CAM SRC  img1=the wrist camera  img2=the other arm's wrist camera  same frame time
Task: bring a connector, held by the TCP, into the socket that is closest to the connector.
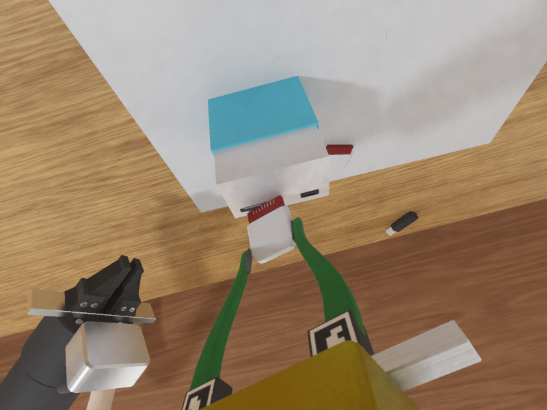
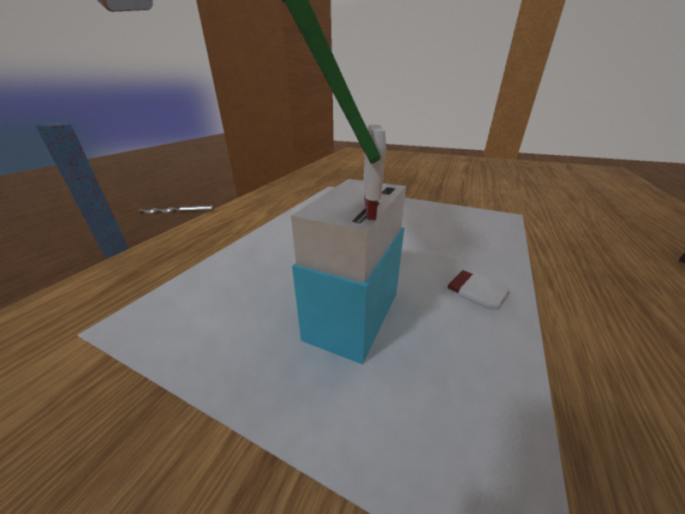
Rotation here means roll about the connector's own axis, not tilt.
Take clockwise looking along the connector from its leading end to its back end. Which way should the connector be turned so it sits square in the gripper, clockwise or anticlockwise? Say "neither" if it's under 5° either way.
neither
